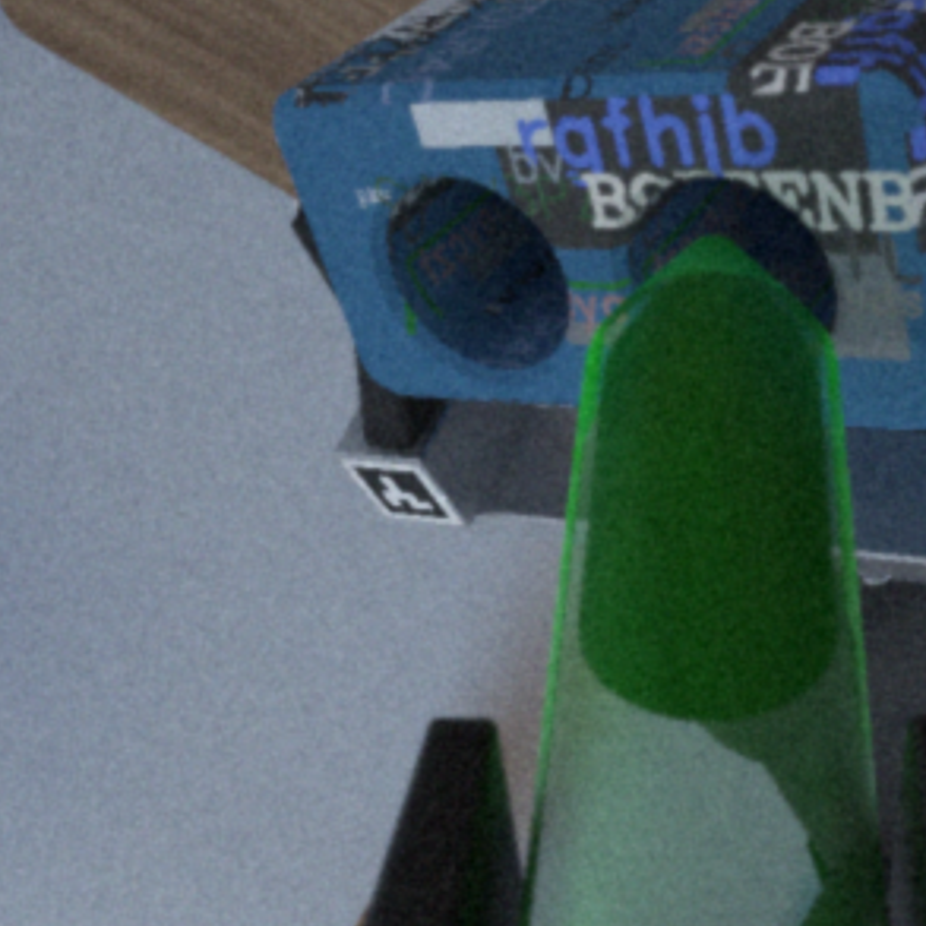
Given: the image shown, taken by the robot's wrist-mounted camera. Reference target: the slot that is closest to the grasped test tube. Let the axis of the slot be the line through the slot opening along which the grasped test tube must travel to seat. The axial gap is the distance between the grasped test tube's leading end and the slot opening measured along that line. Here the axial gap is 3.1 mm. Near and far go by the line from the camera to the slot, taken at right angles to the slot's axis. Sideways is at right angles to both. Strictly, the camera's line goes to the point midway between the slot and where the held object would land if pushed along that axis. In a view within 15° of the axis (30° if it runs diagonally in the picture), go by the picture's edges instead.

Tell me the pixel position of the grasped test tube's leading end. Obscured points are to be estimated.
(713, 261)
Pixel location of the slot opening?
(724, 290)
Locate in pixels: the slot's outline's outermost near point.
(789, 218)
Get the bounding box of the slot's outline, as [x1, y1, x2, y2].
[622, 182, 832, 390]
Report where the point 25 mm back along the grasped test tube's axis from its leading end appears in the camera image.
(711, 403)
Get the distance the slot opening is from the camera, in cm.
17.1 cm
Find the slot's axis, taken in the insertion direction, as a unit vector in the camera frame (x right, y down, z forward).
[0.40, -0.62, 0.67]
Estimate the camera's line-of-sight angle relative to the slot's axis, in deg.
38
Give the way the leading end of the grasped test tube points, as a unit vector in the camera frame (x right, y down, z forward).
[0.00, -0.70, 0.72]
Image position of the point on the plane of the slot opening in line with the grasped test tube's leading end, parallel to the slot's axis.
(725, 247)
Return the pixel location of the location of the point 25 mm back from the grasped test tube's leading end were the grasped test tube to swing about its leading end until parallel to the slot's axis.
(603, 384)
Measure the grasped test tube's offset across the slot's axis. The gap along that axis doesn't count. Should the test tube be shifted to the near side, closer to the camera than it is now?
No
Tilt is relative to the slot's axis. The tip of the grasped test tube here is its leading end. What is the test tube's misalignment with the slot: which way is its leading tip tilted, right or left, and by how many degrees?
Left, 20 degrees
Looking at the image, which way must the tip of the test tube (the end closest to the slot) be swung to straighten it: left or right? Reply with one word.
right
